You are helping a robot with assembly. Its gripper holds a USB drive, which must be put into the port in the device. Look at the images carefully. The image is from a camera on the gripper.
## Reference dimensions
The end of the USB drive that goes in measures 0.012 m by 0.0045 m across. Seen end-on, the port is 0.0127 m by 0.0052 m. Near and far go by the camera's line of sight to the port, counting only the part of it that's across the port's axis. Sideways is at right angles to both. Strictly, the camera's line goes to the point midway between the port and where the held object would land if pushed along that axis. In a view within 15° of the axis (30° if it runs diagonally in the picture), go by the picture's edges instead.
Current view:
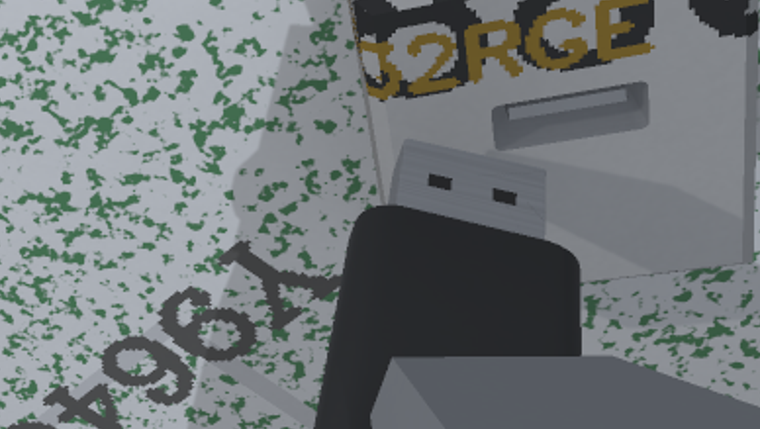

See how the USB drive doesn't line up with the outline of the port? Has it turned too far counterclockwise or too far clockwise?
clockwise
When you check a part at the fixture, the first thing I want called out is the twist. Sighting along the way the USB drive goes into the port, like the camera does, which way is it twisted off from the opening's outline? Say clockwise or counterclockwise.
clockwise
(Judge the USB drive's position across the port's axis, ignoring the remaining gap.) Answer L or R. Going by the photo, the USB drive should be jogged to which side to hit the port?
R
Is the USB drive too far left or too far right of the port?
left
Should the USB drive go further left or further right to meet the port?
right
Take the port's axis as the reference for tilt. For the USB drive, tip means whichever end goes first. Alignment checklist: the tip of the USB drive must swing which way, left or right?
left
